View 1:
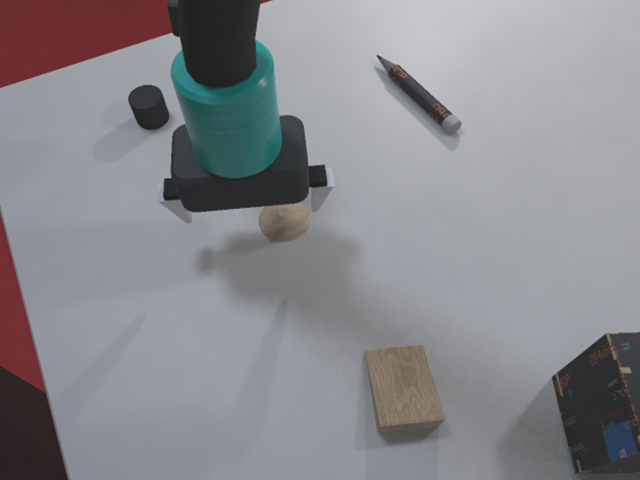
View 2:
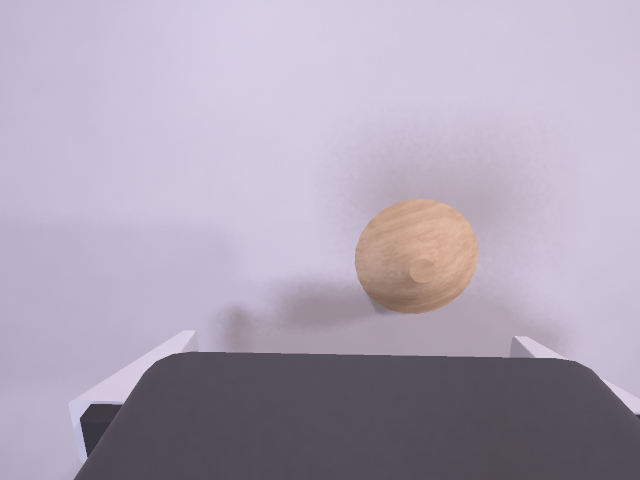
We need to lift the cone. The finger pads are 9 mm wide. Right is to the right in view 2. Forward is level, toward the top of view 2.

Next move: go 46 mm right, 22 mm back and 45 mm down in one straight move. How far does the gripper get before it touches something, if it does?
About 59 mm
